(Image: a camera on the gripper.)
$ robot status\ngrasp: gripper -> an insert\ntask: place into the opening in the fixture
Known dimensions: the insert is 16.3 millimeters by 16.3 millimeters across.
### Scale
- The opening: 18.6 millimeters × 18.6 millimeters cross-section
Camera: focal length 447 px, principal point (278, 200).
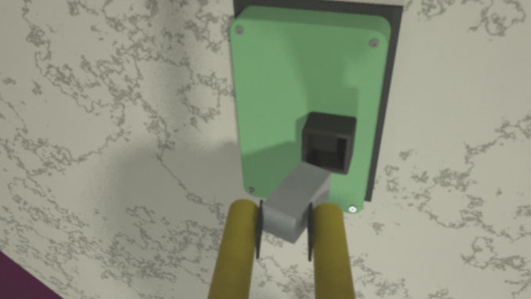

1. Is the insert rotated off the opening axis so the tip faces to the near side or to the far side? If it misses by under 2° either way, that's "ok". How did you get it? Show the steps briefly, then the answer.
Tip at (316, 178)
30 mm back along its center line: (284, 216)
If it were straight, that would be at (301, 220)
The difference has a component of 3.5 px to the far side
At about 1.59 px/mm, that's 3.5 / 1.59 = 2.2 mm
Its back end leans asin(2.2 / 30) = 4° that way, so its tip points to the near side
So: Near side

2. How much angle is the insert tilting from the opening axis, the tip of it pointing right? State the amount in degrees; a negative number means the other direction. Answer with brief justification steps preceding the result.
Tip at (316, 178)
30 mm back along its center line: (284, 216)
If it were straight, that would be at (301, 220)
The difference has a component of 17.2 px left
At about 2.3 px/mm, that's 17.2 / 2.3 = 7.5 mm
Its back end leans asin(7.5 / 30) = 14° that way, so its tip points right
So: 14

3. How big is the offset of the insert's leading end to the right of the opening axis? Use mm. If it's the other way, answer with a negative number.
-0.2

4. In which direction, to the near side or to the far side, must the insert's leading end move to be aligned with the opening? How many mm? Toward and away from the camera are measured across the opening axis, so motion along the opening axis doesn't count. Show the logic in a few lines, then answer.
Tip at (316, 178), opening at (325, 152)
Gap along the axis ≈ 13.8 mm
Pushed straight in, it lands at (321, 161)
Its miss has a component of 9.1 px to the far side
Scale that way ≈ 1.6 px/mm
Offset = 9.1 / 1.6 = 5.7 mm
So: 5.7 mm to the near side

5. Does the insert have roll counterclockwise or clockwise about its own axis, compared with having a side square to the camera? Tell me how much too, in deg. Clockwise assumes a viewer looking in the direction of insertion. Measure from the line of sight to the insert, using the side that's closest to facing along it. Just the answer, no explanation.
25° counterclockwise
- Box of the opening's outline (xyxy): [306, 134, 345, 170]
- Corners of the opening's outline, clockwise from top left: (307, 134), (345, 139), (342, 170), (306, 165)
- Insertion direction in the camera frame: [0.27, -0.65, 0.71]
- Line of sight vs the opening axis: 37°
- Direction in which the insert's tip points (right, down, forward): [0.51, -0.60, 0.62]
